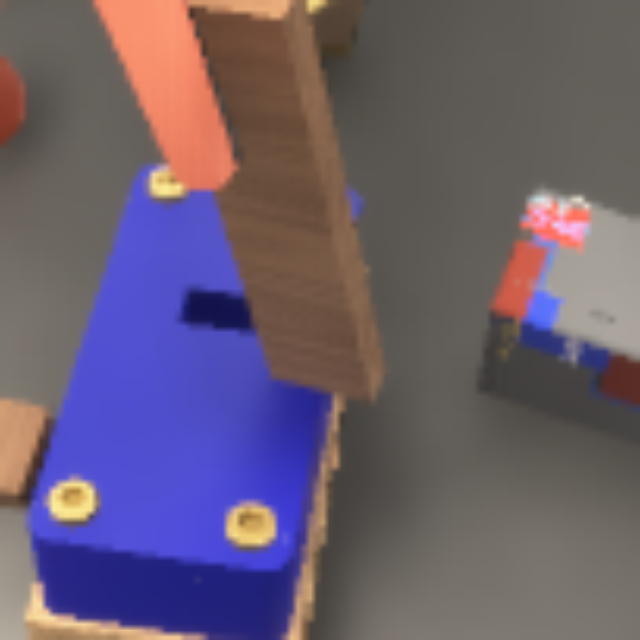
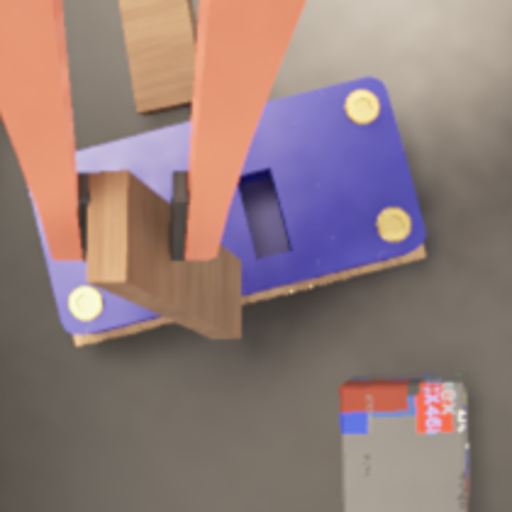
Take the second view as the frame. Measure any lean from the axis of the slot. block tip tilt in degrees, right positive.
10
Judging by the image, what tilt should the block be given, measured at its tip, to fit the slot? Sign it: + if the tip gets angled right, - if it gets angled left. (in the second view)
-10°
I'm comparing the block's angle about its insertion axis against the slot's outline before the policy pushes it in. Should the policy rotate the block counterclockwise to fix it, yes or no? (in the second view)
Yes.
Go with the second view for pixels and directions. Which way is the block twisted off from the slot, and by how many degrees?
Clockwise, 13°
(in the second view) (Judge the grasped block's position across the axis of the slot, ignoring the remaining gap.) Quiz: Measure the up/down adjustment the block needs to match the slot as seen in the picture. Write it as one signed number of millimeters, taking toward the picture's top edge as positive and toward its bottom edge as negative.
+15.9 mm
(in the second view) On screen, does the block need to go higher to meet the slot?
Yes
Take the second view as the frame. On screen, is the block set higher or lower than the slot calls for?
lower
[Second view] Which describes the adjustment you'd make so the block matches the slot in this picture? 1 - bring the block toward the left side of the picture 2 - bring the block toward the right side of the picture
2
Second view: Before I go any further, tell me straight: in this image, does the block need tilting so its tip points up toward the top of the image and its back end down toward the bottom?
Yes
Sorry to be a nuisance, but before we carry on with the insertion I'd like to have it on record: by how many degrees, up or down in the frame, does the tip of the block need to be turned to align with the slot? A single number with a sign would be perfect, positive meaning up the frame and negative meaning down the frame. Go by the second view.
+7°
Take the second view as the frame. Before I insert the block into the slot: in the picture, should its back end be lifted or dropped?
Dropped
